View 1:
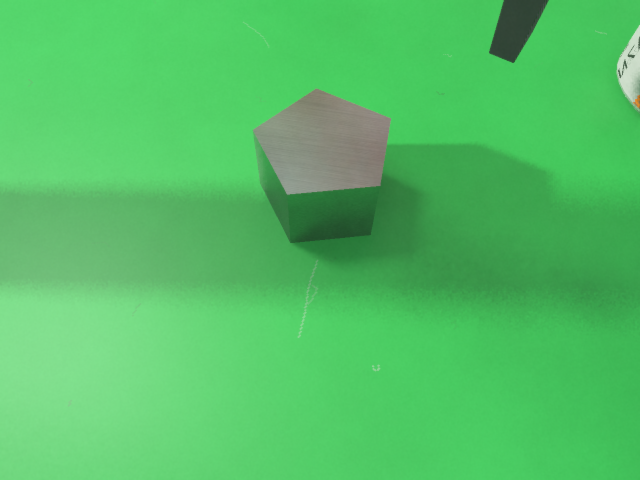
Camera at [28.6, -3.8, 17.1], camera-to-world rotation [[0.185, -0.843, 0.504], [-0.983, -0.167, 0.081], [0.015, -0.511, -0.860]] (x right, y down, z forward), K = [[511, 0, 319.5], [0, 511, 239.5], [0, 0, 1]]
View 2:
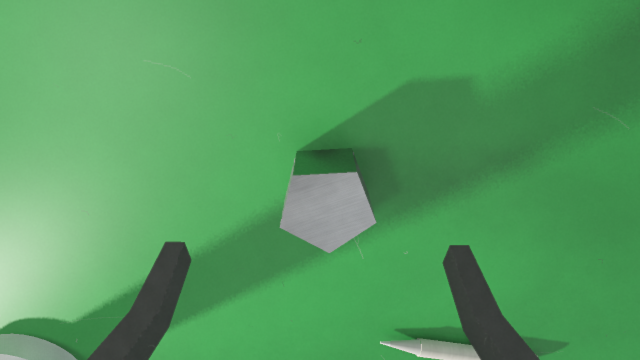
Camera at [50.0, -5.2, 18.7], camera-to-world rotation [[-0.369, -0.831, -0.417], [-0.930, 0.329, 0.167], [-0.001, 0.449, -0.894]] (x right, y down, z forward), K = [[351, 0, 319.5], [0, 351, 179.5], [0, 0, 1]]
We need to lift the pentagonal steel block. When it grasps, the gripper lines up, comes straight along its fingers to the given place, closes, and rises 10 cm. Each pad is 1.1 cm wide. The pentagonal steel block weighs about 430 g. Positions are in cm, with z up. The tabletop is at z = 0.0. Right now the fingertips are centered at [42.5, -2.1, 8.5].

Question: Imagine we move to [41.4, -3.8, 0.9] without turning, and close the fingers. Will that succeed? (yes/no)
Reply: yes

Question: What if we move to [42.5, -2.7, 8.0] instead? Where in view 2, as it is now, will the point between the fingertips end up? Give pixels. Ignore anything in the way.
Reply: [331, 239]

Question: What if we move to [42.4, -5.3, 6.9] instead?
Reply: [395, 204]

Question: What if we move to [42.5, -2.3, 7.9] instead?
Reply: [322, 241]
